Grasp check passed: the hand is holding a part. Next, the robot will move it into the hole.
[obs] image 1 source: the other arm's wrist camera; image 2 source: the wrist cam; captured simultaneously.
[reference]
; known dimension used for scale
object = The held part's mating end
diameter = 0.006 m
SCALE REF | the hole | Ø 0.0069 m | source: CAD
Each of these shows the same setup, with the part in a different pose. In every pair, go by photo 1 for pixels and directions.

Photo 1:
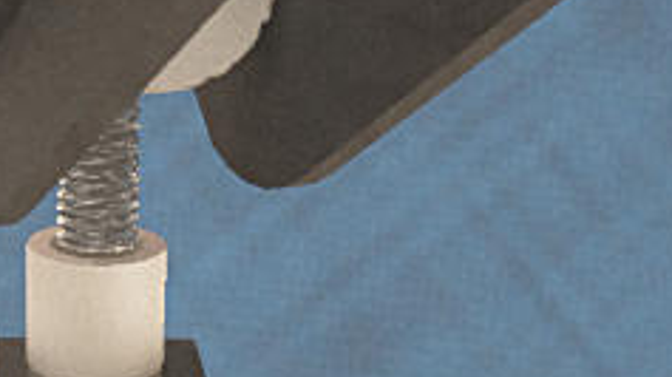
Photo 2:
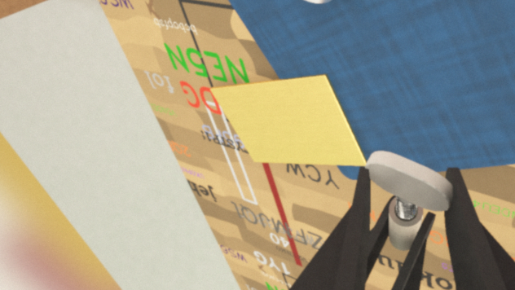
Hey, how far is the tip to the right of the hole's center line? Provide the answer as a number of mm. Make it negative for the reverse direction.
0
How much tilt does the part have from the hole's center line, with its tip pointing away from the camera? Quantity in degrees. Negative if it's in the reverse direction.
0
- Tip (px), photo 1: (97, 241)
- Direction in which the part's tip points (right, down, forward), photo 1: [0.00, 0.95, 0.30]

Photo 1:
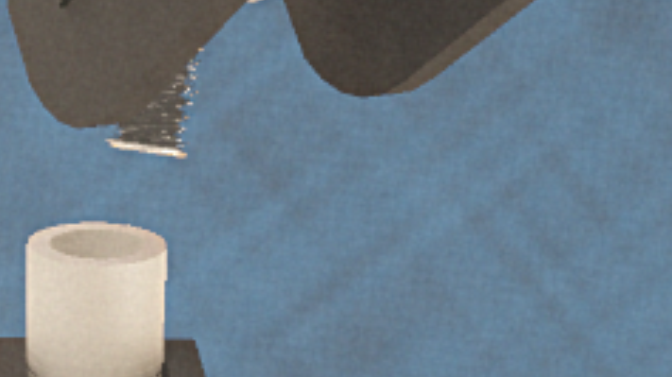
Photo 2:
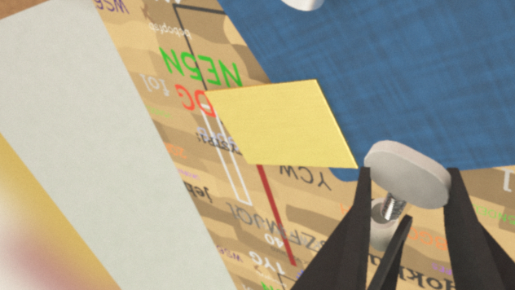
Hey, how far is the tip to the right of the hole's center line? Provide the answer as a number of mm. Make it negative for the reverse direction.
3
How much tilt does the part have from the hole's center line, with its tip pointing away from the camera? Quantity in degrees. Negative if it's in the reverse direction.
-13
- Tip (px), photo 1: (145, 151)
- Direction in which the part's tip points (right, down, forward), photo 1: [-0.15, 0.99, 0.08]

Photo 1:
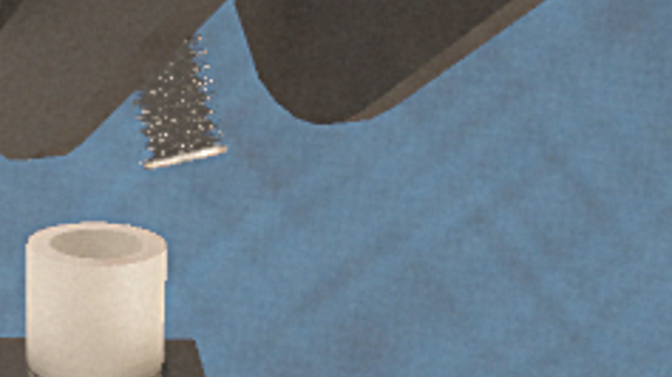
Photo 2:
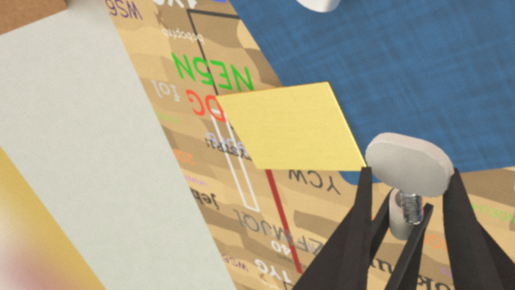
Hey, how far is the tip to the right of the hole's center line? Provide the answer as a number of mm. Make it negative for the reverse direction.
6
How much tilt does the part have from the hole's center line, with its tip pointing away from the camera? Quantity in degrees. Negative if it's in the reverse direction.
-14
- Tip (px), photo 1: (186, 160)
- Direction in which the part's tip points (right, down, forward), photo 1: [0.23, 0.97, 0.04]

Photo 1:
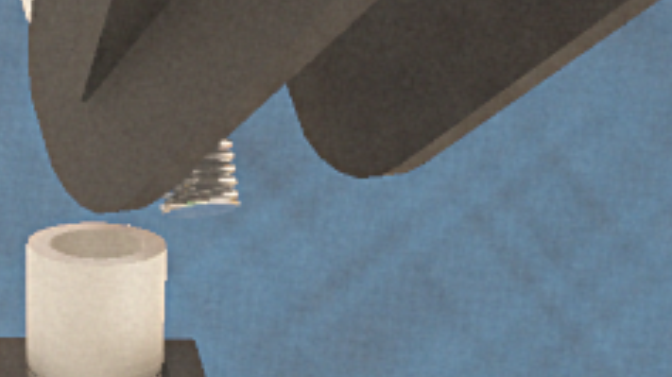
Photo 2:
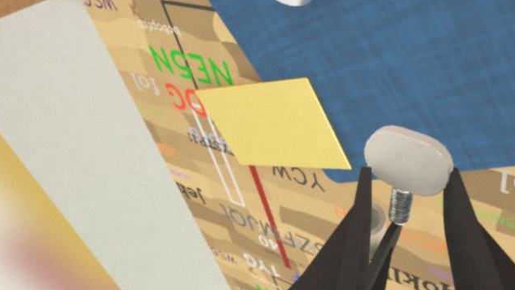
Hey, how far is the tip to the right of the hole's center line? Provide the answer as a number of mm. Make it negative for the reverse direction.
7
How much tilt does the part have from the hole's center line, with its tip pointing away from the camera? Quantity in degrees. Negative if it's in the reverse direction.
-27
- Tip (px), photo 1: (200, 210)
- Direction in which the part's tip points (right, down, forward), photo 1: [0.09, 0.98, -0.18]

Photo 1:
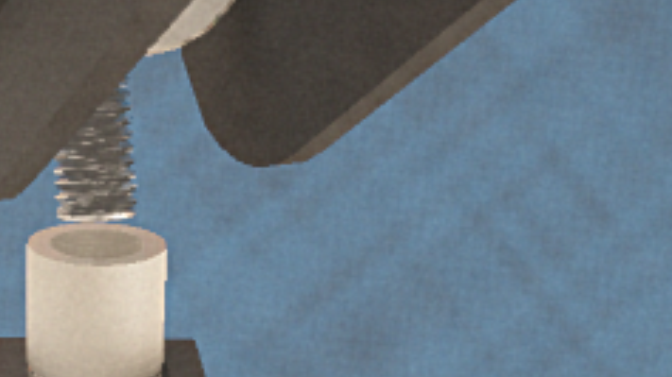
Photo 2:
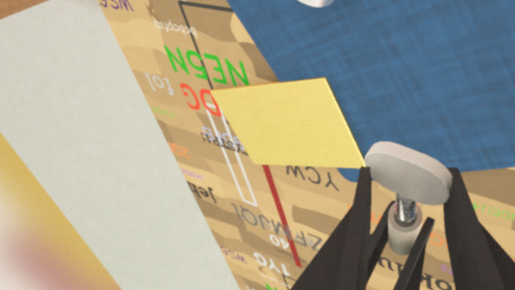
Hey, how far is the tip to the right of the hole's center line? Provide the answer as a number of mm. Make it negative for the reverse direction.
0
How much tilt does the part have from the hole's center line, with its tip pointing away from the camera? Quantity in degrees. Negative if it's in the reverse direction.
-8
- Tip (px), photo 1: (97, 215)
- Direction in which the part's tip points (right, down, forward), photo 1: [0.07, 0.99, 0.16]
